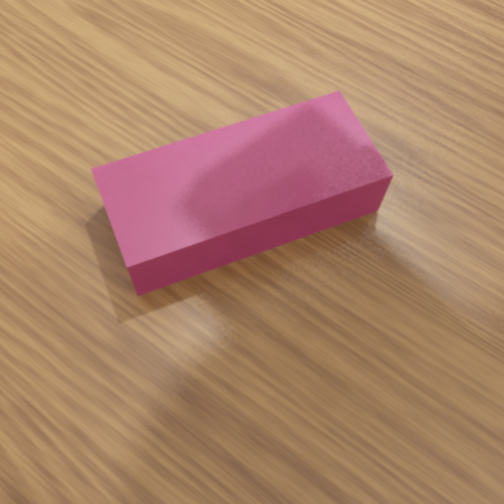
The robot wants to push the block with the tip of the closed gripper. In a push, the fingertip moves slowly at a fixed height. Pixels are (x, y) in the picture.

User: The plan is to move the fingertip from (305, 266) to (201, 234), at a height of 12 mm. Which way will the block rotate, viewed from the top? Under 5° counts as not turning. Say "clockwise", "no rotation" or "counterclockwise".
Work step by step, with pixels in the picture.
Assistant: In the picture, it goes mostly left.
The center of mass is at (241, 190).
The push's line passes below the center of mass.
Pushing left, below the center of mass, turns it clockwise.
Answer: clockwise
